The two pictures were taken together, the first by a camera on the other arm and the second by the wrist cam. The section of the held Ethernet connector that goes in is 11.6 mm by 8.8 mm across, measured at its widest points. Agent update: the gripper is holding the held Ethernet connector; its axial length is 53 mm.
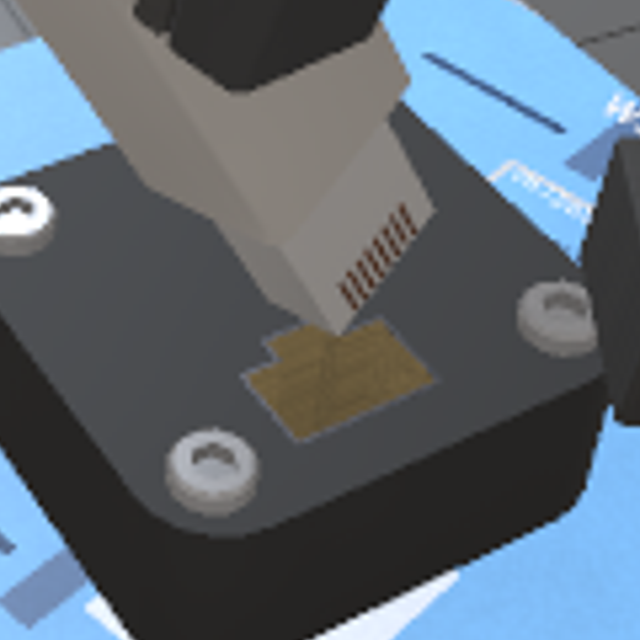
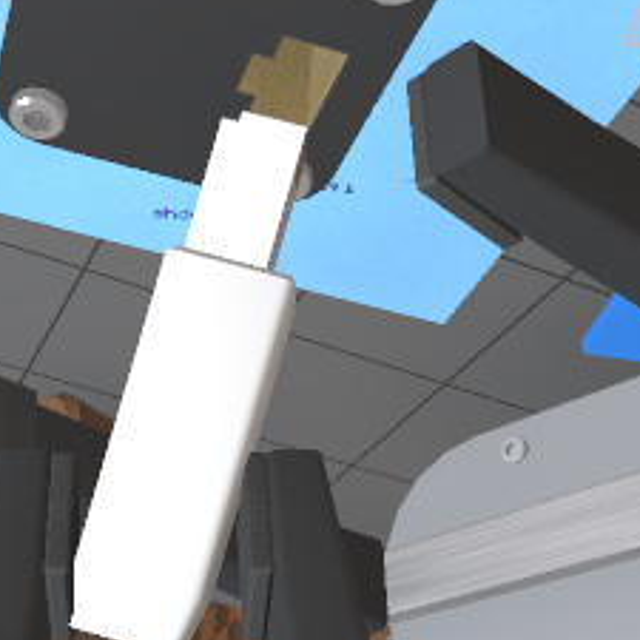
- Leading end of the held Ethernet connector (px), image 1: [352, 258]
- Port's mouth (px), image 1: [340, 378]
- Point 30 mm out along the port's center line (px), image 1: [385, 55]
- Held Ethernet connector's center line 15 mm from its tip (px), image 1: [277, 134]
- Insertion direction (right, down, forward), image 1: [0.00, 0.74, 0.68]
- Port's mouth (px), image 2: [296, 86]
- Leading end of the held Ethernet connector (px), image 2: [275, 137]
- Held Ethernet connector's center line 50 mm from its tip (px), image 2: [138, 606]
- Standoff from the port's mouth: 10 mm
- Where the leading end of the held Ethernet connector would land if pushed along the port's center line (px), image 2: [280, 70]
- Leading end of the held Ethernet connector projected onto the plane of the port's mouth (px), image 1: [339, 350]
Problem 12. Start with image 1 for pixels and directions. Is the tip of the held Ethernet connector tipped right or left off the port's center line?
Right
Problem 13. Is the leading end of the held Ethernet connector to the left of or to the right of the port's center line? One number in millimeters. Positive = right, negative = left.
0
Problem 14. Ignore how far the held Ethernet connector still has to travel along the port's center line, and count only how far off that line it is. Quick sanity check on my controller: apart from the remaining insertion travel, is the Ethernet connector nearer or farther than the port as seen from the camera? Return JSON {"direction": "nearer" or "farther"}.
{"direction": "farther"}
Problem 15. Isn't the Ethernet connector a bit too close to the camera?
No
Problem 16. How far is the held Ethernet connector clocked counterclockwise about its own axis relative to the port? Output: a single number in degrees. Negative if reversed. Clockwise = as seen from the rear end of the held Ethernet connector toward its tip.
16
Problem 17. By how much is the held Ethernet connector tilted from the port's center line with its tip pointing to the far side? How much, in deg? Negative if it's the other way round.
15
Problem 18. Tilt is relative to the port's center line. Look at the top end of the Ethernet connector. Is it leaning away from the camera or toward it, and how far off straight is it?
Toward the camera, 15 degrees
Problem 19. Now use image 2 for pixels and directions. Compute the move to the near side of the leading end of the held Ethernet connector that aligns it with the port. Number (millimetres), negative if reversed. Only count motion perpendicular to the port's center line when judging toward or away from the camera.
-2
